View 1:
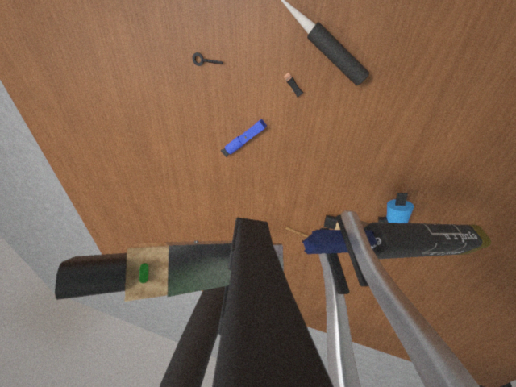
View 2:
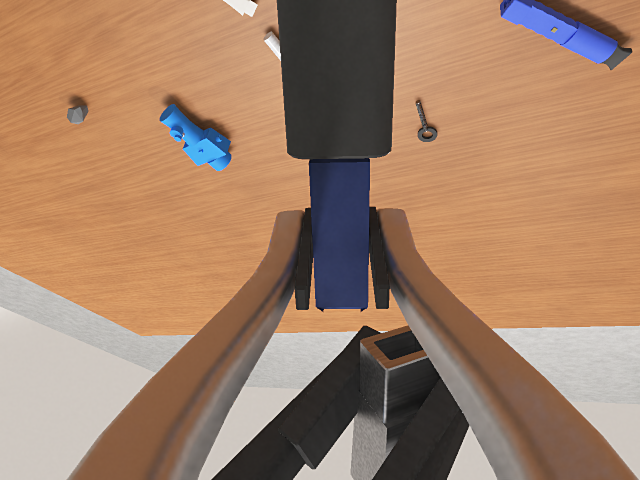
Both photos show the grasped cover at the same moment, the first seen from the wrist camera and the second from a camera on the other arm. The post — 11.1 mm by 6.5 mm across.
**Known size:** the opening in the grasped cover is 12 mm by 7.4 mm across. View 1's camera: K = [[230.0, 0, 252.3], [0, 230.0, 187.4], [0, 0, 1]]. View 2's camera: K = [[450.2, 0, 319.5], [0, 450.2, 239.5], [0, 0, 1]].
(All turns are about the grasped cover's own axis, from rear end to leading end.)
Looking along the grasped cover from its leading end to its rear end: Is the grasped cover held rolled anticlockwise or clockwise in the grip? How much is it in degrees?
clockwise, 22.5°

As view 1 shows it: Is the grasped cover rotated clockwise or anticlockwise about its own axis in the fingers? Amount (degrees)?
anticlockwise, 22.5°

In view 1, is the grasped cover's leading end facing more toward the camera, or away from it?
away

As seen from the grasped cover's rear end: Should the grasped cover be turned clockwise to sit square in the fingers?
yes

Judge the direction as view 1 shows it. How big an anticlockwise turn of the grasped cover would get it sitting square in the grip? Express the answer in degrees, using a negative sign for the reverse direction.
-22.5
